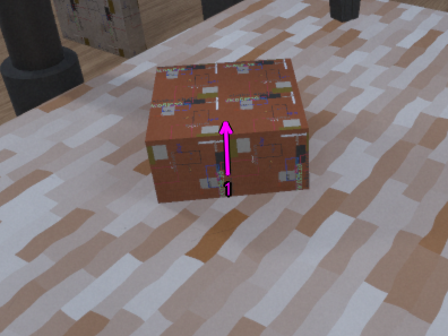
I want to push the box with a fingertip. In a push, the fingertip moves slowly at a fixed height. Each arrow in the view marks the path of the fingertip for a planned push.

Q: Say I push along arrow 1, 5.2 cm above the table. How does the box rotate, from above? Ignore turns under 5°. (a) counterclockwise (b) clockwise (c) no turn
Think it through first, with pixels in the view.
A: The push goes from [227, 174] to [225, 123].
In the view, it goes mostly up.
The center of mass is at [229, 125]. Projected to the push's height, it's at [227, 109].
The push's line passes through the center of mass.
Pushing up, through the center of mass, slides it with almost no turn.
Answer: c
